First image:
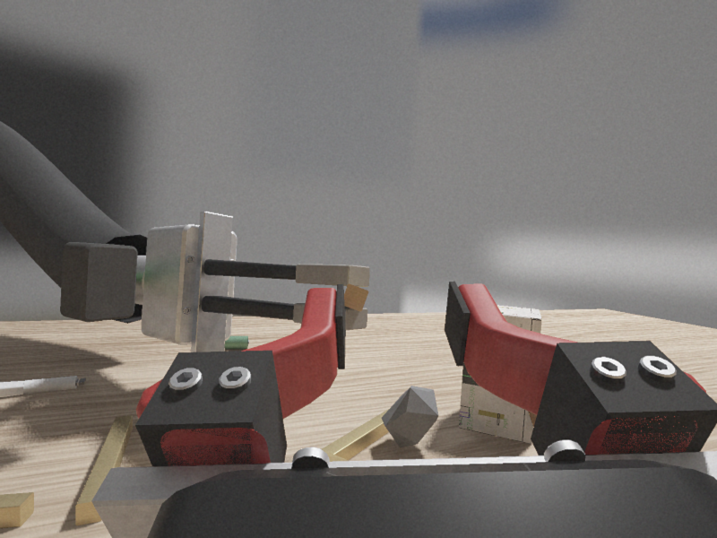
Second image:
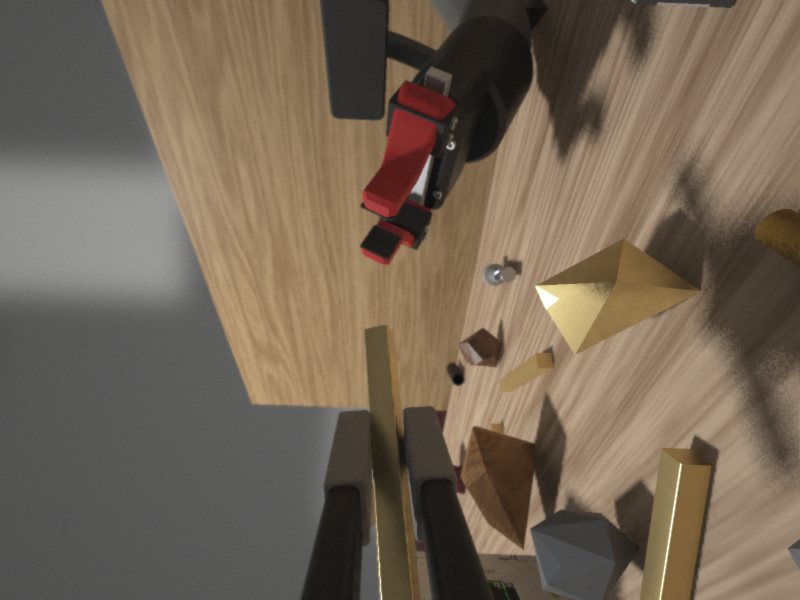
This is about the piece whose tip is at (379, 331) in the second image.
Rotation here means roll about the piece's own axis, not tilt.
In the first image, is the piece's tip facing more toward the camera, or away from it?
toward
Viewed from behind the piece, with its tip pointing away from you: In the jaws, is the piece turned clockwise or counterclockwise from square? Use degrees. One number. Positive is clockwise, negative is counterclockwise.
-17.0
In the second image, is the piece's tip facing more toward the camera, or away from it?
away
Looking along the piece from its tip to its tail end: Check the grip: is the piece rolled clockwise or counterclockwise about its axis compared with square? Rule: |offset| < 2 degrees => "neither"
clockwise
